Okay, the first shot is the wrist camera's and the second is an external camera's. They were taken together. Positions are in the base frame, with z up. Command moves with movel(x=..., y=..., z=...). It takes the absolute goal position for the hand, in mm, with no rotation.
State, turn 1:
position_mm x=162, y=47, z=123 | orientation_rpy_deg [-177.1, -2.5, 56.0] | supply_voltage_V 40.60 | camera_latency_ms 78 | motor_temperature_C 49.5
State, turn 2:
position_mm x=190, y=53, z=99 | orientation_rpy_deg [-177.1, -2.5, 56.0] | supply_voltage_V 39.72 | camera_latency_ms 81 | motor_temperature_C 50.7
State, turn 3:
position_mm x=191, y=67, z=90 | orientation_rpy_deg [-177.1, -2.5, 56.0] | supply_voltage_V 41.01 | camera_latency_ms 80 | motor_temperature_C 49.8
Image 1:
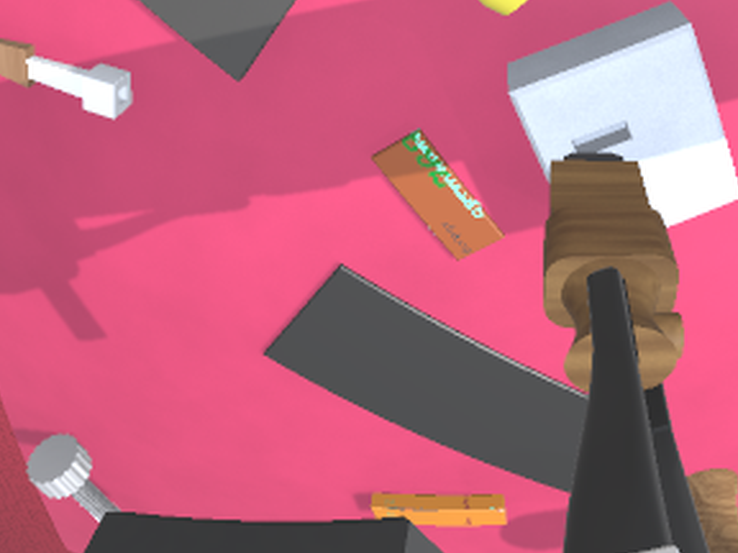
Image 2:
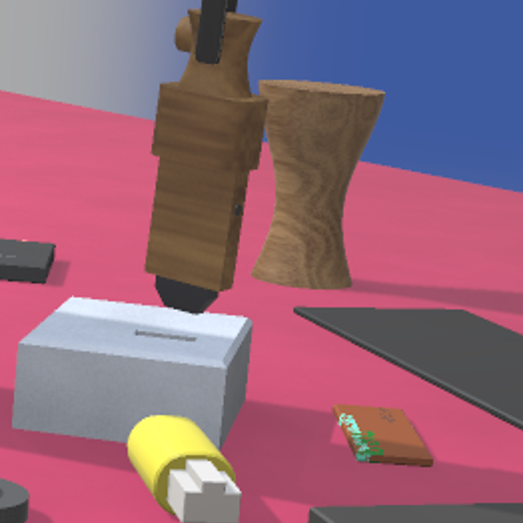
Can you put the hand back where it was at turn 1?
movel(x=162, y=47, z=123)
